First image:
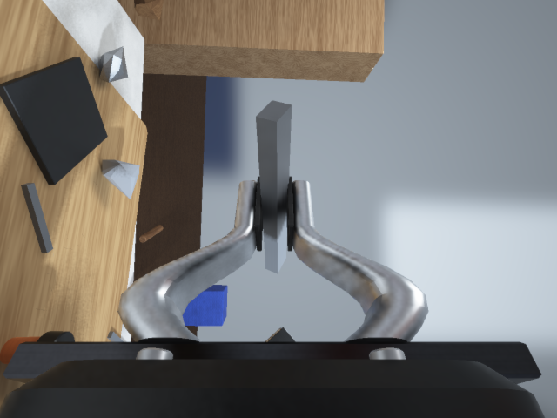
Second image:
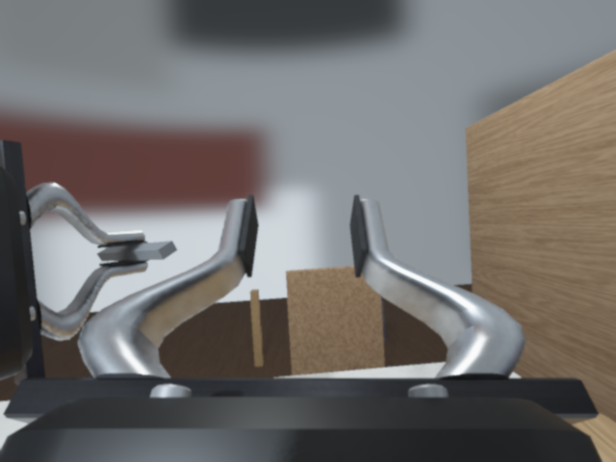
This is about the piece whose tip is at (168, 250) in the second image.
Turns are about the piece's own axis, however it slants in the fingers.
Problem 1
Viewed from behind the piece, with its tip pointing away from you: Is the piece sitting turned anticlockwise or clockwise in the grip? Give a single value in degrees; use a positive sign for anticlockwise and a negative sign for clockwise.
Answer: -25

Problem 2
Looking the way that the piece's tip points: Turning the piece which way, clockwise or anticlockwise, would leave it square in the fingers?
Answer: Anticlockwise
